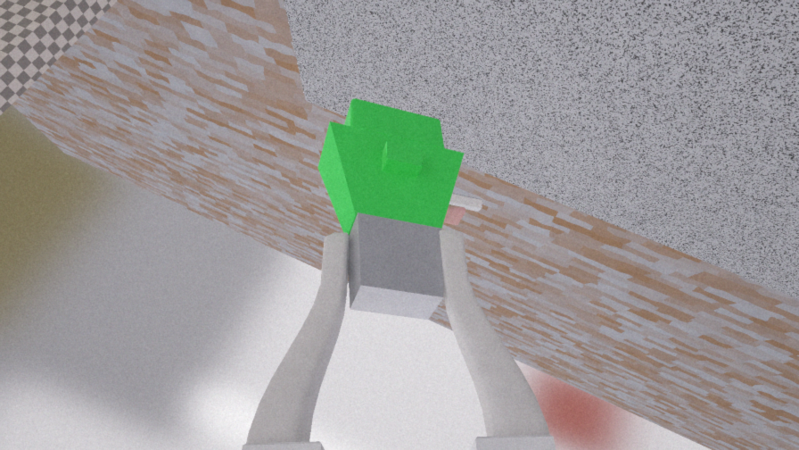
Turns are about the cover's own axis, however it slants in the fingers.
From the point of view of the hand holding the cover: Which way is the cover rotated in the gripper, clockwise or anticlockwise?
Clockwise
